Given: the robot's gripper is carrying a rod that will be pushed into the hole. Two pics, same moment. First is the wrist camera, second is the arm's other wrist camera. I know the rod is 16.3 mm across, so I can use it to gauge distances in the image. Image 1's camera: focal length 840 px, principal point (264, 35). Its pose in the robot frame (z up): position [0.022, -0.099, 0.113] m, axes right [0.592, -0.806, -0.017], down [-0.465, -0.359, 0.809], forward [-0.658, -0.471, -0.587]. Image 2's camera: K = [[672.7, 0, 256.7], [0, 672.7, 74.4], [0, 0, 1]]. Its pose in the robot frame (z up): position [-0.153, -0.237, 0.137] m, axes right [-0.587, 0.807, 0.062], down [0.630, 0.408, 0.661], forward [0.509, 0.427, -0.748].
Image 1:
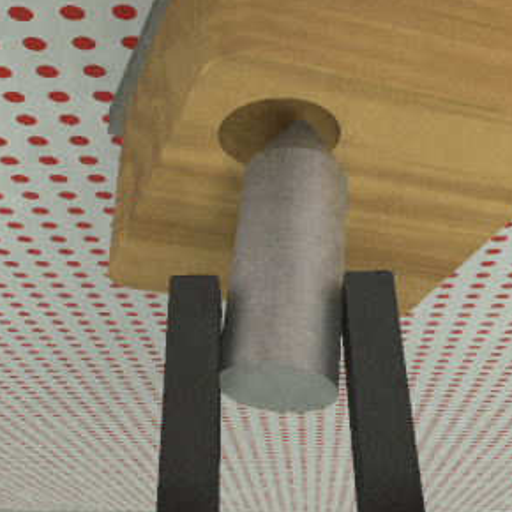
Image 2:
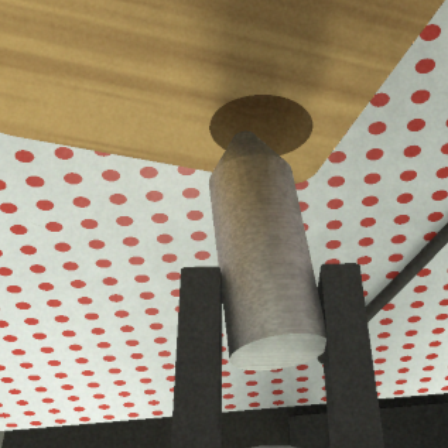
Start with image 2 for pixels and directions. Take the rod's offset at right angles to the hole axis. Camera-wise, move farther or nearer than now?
Nearer
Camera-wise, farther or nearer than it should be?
Farther
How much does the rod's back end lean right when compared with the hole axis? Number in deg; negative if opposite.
7
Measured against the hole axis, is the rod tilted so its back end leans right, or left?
Right
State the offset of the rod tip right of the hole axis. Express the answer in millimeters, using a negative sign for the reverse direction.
-3.5
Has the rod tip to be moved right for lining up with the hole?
Yes
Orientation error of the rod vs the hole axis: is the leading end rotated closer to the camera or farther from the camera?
Closer
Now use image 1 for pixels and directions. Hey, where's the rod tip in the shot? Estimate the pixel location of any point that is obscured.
(300, 128)
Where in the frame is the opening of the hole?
(279, 135)
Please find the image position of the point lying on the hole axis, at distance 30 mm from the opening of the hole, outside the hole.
(286, 304)
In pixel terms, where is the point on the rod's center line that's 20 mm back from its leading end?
(290, 234)
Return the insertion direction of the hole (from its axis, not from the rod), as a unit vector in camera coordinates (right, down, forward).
[-0.02, -0.74, 0.67]
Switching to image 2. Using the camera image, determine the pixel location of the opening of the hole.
(261, 128)
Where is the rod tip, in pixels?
(243, 137)
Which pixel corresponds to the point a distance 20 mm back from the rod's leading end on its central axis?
(258, 225)
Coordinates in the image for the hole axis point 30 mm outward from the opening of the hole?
(265, 267)
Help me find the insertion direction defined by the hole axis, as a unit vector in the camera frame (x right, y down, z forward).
[-0.02, -0.74, 0.67]
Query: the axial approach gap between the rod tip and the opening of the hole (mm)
0.4
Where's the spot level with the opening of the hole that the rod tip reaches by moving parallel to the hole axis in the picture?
(243, 135)
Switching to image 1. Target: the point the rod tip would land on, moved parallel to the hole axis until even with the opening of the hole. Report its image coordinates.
(300, 126)
